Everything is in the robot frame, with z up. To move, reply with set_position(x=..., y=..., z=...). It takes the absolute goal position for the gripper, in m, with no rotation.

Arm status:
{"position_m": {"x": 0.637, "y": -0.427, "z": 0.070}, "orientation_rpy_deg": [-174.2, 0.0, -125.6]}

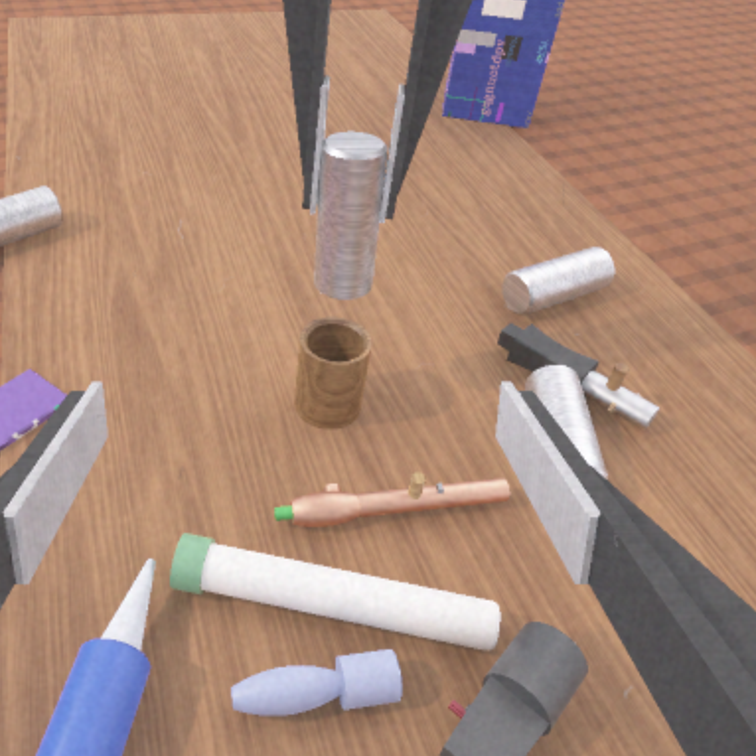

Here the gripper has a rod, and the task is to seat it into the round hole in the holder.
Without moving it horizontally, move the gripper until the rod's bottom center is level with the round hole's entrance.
set_position(x=0.637, y=-0.427, z=0.053)
